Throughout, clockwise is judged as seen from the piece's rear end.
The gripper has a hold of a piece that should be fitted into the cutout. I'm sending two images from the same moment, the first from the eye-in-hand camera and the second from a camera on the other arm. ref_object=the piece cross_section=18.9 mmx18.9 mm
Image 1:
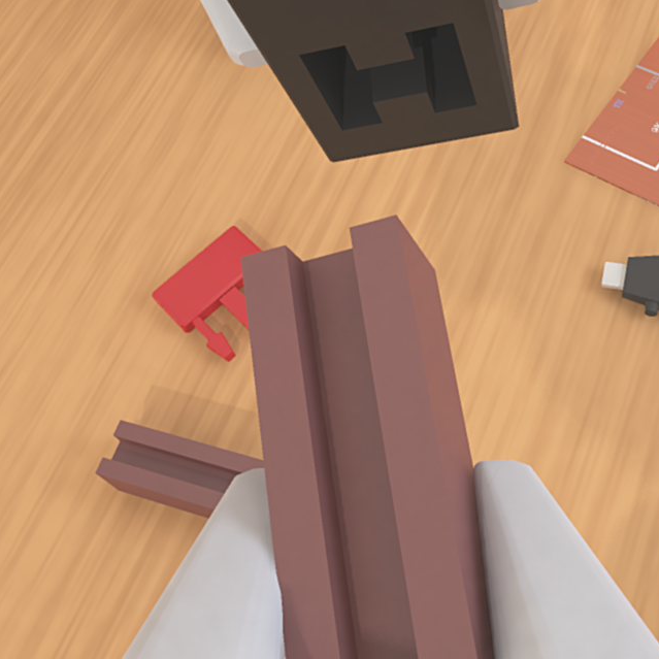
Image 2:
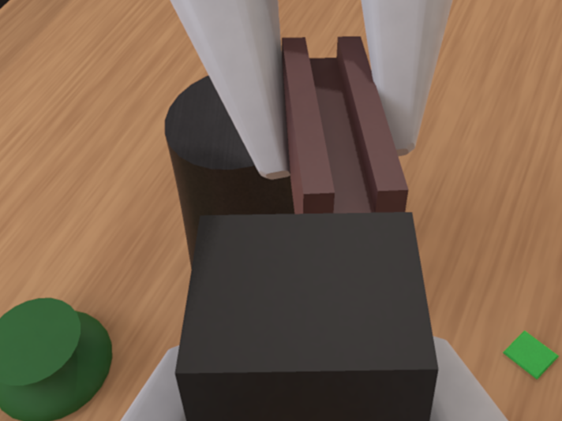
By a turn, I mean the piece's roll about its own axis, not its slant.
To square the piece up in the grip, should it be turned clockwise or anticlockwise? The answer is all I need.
clockwise
